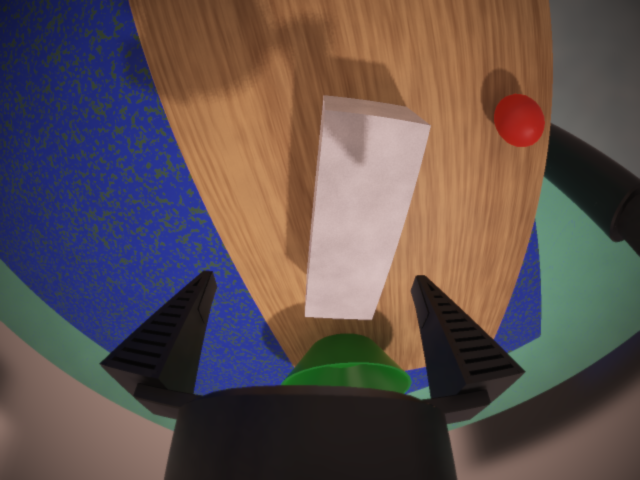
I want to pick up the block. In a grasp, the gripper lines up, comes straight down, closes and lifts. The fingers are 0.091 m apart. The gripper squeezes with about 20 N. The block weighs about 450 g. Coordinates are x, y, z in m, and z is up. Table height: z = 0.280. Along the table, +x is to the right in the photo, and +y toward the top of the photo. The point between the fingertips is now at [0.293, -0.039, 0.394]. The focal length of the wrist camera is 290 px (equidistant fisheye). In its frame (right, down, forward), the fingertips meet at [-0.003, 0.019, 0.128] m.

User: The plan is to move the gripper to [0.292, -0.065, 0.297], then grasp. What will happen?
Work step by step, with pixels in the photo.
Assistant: Open fingertips: [256, 213] and [374, 215]
Their height above the table: 0.017 m
Way in: a finger hits the block at [380, 248].
Answer: A finger hits the block on the way in.

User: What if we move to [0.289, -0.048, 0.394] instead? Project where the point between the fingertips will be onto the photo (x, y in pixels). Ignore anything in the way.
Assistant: [304, 295]

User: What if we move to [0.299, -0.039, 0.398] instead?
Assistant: [327, 289]
